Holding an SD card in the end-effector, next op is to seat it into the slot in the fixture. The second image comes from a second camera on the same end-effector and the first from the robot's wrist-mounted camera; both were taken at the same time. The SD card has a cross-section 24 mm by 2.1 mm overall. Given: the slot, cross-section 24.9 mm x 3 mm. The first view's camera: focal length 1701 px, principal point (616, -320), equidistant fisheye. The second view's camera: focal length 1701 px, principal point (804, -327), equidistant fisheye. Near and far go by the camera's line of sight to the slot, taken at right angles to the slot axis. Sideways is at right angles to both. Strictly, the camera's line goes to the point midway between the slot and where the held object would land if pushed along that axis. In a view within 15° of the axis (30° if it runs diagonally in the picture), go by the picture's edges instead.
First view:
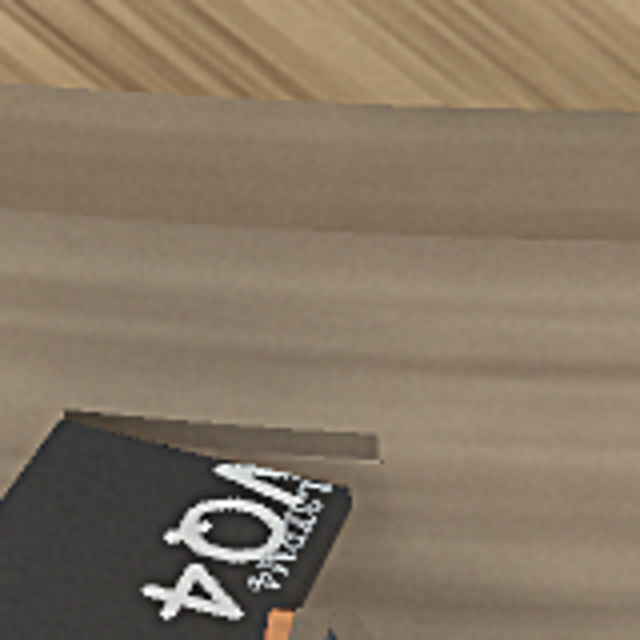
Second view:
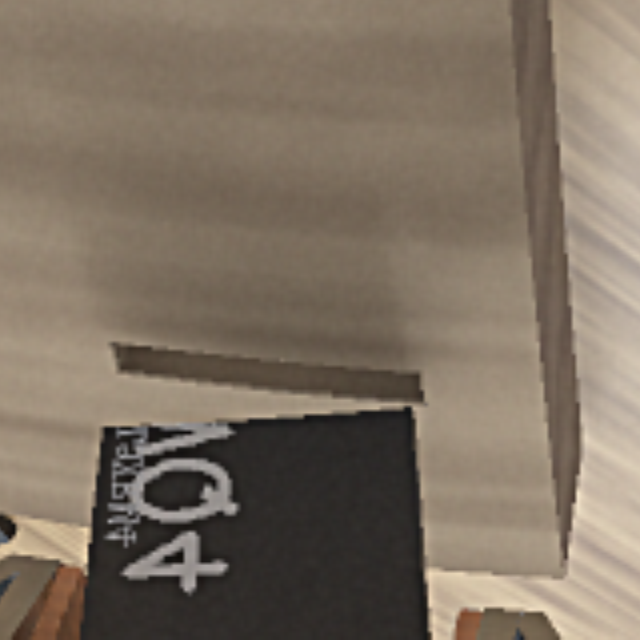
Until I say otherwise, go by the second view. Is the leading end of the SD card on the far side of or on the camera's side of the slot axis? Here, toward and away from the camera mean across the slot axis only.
far side
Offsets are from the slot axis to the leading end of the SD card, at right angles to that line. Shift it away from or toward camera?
Toward
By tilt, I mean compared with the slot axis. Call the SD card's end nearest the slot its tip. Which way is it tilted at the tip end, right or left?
left
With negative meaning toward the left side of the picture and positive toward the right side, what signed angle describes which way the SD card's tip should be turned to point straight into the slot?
+12.4°
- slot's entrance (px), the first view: (218, 438)
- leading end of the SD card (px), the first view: (202, 462)
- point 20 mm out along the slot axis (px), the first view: (168, 636)
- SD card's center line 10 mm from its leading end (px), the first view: (147, 551)
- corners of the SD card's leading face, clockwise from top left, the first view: (61, 417), (350, 485), (353, 505), (66, 436)
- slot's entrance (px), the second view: (264, 375)
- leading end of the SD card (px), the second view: (258, 426)
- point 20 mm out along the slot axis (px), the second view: (195, 570)
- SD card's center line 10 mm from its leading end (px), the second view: (255, 527)
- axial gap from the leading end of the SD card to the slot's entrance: 0.0041 m
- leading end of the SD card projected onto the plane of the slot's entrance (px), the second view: (271, 389)
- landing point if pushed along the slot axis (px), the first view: (212, 424)
